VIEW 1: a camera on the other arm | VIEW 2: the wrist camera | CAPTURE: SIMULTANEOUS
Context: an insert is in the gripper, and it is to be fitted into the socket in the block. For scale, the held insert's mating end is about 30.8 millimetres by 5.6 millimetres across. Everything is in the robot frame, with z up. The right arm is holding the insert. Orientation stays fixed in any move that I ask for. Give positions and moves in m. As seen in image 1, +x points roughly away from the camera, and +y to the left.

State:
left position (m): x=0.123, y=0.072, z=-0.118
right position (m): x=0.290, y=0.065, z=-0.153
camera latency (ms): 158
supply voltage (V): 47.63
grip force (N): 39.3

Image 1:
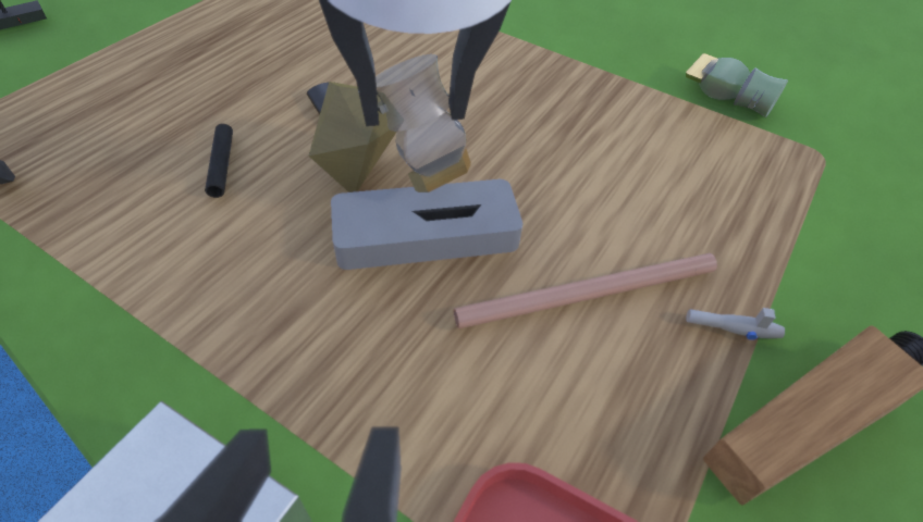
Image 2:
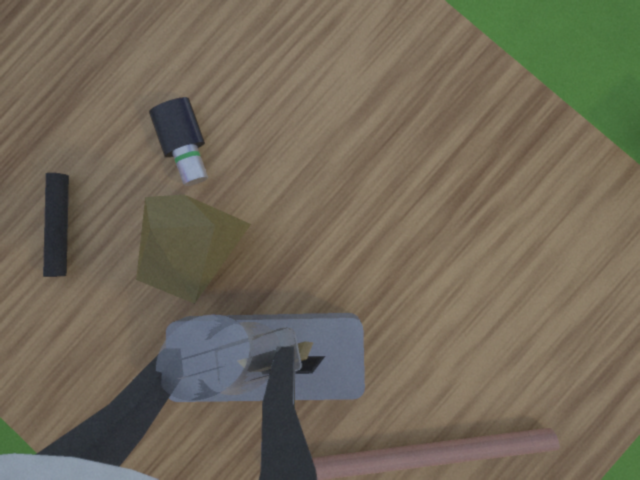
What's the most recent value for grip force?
39.3 N
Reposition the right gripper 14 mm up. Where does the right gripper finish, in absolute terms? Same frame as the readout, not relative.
x=0.290, y=0.065, z=-0.139
